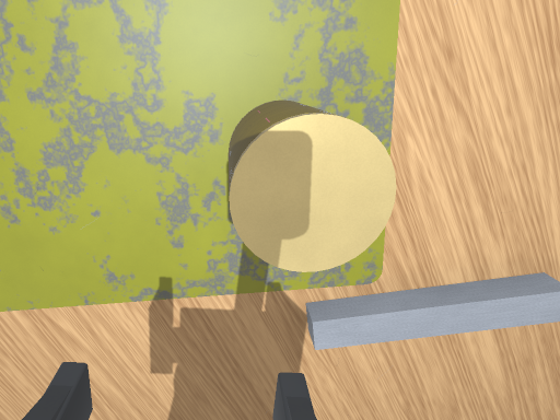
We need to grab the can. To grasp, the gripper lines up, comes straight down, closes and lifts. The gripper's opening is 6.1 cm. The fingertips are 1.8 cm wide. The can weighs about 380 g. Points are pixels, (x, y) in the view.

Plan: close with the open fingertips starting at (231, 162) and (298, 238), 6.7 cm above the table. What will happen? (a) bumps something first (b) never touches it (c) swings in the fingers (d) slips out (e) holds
a
